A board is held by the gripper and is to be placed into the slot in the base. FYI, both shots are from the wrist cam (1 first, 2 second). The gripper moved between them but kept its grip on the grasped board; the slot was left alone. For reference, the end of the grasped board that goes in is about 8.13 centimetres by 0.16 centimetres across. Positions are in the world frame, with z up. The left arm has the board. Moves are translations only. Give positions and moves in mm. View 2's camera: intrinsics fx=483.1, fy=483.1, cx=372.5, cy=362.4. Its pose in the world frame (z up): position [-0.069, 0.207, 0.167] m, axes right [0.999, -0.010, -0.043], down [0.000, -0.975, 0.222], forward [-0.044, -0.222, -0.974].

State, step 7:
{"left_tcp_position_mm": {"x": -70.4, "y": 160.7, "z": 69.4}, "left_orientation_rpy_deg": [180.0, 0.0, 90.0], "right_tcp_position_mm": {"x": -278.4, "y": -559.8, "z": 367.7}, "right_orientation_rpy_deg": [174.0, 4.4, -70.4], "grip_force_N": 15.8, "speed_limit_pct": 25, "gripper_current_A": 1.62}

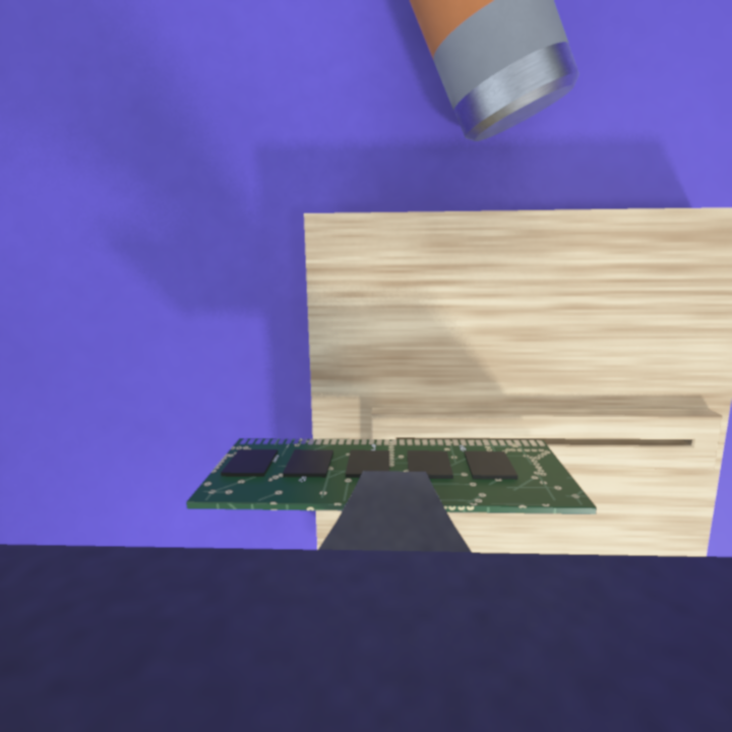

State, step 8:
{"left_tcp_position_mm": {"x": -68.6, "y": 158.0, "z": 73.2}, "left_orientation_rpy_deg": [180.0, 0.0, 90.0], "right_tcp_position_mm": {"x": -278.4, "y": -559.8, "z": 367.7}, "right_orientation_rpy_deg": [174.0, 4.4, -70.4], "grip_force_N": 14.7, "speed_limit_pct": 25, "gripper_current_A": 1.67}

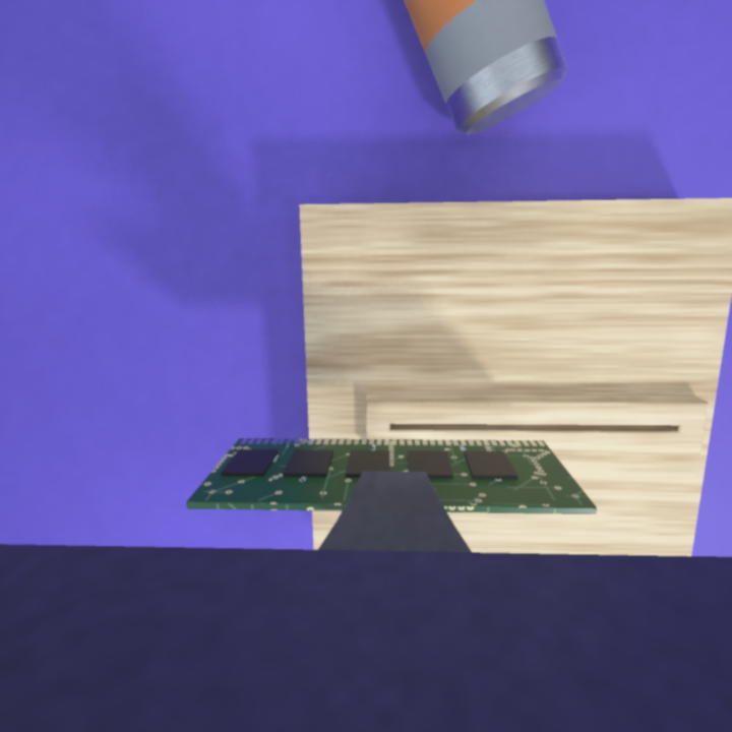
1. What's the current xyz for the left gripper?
{"x": -68.6, "y": 158.0, "z": 73.2}
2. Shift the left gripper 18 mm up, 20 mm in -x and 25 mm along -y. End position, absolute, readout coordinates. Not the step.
{"x": -88.6, "y": 133.0, "z": 91.2}
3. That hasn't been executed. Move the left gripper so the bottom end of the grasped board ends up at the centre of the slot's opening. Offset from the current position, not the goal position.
{"x": 40.8, "y": 0.1, "z": -10.6}
